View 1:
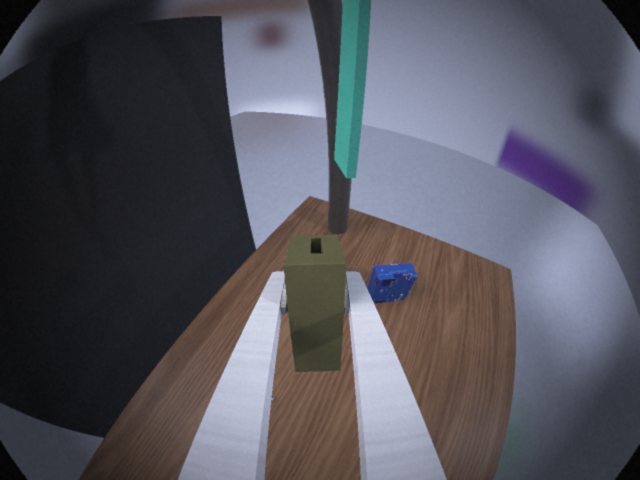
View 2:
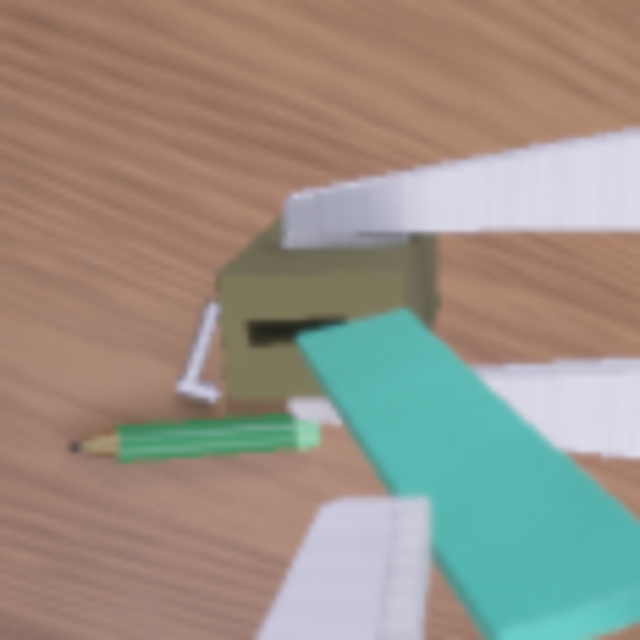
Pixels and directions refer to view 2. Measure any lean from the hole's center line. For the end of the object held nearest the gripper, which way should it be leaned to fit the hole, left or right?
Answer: left

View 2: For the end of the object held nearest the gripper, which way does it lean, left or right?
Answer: right

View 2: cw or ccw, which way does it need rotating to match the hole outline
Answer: cw

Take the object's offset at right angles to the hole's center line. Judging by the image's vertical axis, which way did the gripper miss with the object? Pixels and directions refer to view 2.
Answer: Up

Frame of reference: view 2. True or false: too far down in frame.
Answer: False

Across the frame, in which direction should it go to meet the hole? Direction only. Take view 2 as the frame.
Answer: left

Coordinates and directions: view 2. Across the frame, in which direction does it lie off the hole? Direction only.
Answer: right

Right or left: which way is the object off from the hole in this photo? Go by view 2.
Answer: It's off to the right.

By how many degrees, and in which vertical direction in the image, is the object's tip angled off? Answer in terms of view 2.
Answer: 2° down

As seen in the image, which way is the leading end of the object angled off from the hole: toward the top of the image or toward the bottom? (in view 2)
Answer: bottom

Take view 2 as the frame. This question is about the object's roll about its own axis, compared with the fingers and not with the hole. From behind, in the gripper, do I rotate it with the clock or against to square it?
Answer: with

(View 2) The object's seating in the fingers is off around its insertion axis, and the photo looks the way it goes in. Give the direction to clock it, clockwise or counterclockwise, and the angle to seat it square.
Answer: clockwise, 8°
